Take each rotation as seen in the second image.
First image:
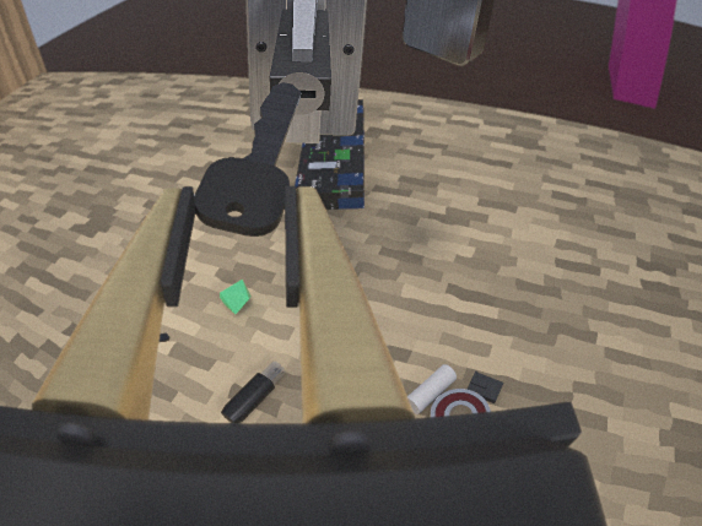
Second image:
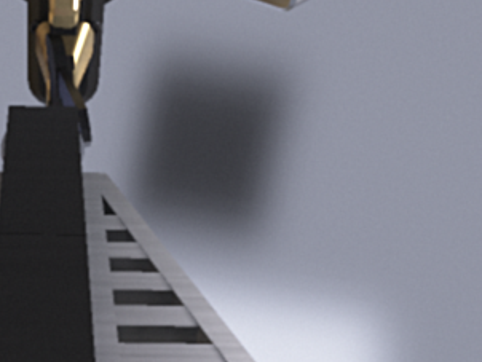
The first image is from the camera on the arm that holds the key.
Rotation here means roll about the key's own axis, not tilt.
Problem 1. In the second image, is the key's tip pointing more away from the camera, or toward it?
Toward
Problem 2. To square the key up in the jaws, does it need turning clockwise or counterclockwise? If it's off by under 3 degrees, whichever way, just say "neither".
Clockwise
